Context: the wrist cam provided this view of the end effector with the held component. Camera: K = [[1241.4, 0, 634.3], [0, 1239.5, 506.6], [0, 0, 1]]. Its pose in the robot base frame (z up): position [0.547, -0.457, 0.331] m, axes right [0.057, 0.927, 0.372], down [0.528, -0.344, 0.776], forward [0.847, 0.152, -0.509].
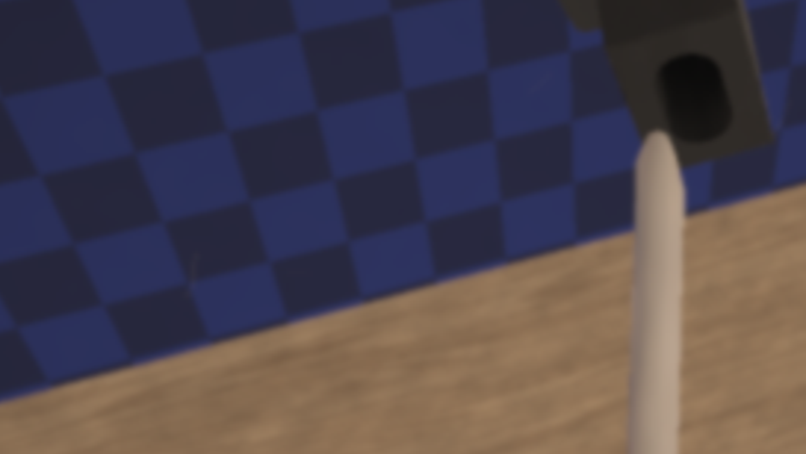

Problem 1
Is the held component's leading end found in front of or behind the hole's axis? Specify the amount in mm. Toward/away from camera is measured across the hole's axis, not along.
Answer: behind, 0.5 mm

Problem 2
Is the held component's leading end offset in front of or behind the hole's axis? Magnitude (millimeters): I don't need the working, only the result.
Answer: behind, 0.5 mm

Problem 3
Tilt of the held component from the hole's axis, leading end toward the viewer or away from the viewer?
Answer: toward

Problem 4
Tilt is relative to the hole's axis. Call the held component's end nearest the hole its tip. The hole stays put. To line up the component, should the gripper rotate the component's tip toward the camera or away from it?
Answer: Rotate the tip 10.7° away from the camera.

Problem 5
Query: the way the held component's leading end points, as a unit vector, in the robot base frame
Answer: [-0.26, 0.40, -0.88]
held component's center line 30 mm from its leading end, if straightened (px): (694, 354)
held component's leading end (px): (661, 146)
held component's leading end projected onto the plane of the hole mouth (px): (655, 110)
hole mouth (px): (694, 100)
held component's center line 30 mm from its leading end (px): (654, 383)

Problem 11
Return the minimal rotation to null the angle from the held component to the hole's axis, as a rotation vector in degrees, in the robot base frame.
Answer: [-8, -11, -3]
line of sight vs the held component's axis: 57.3°

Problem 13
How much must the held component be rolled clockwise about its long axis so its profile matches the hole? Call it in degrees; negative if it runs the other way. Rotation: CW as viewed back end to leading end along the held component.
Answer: -0.7

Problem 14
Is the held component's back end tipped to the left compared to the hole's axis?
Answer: yes

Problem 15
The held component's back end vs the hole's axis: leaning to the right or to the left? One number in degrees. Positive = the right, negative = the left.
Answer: -9.4
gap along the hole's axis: 5.9 mm

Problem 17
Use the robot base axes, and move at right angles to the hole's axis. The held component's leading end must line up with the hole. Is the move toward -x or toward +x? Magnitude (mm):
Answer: -x, 1.0 mm
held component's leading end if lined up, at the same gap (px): (700, 136)
